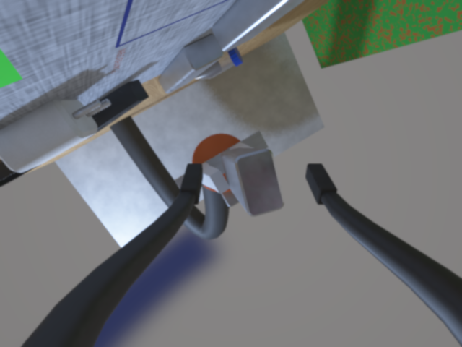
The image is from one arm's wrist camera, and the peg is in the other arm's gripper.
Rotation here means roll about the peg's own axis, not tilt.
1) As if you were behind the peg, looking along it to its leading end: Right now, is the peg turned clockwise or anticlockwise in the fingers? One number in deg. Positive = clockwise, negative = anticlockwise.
-15
